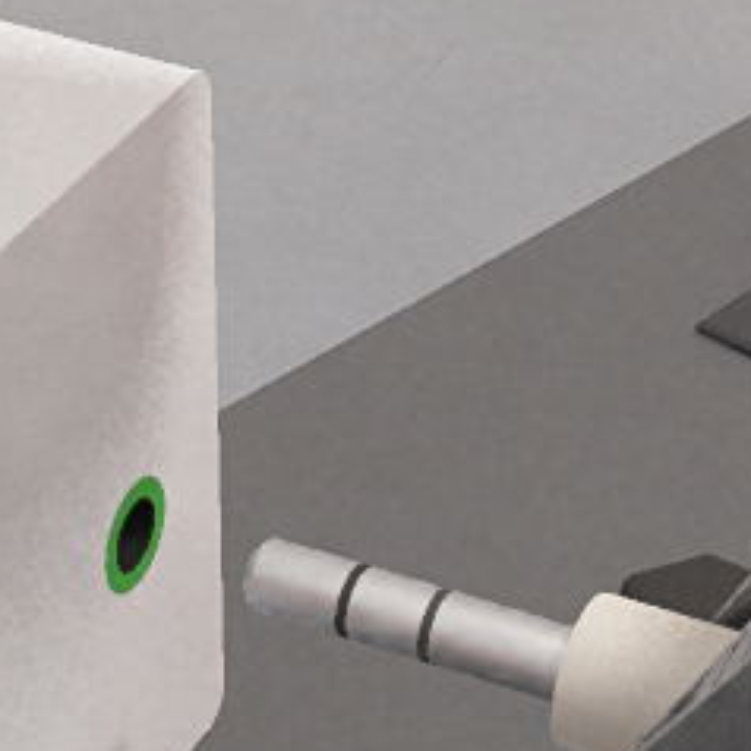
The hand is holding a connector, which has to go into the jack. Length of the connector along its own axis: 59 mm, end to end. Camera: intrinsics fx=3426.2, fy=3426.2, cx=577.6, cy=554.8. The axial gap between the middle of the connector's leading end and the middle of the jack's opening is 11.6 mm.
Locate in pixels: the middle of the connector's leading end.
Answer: (255, 571)
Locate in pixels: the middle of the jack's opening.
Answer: (135, 535)
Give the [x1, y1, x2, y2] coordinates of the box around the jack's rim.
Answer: [115, 496, 154, 573]
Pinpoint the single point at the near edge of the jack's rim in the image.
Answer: (119, 530)
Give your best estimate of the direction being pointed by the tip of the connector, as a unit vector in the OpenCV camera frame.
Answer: [-0.92, -0.27, 0.29]
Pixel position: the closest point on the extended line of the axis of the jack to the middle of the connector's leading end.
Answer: (256, 571)
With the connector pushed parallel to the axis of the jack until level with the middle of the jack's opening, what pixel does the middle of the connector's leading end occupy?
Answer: (134, 535)
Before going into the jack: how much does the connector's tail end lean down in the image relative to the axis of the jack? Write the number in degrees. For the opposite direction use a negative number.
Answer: 0
